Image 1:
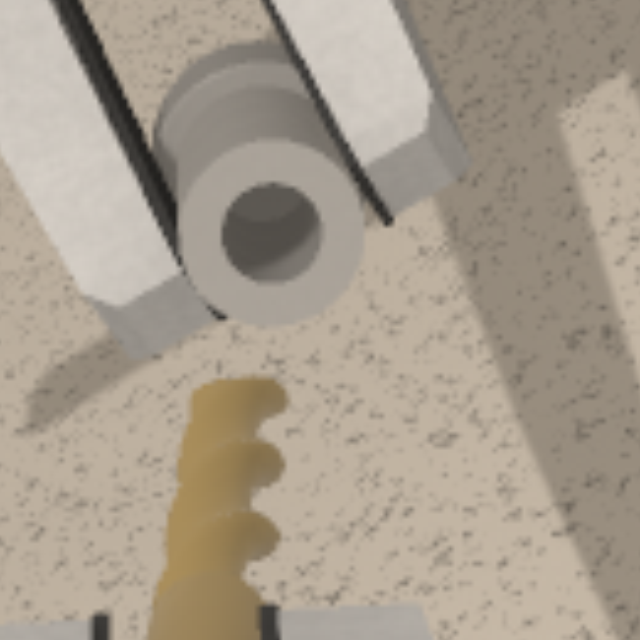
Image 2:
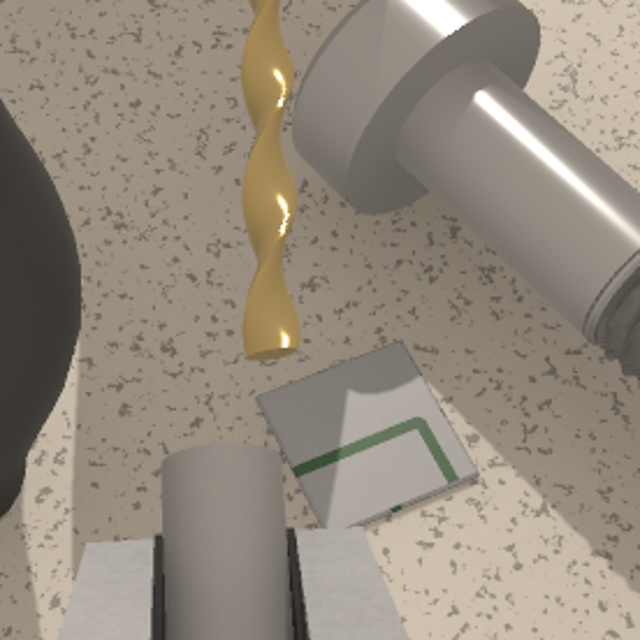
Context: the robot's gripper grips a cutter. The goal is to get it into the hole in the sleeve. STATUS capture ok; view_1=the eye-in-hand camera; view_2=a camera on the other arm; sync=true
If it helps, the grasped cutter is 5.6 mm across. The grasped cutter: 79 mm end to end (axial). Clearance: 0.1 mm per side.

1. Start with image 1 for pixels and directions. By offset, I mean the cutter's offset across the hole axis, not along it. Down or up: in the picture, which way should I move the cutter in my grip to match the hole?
up
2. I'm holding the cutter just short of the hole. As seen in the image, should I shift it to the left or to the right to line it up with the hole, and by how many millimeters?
To the right, 2.2 mm
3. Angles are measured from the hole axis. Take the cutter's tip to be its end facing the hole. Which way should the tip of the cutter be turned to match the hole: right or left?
Left
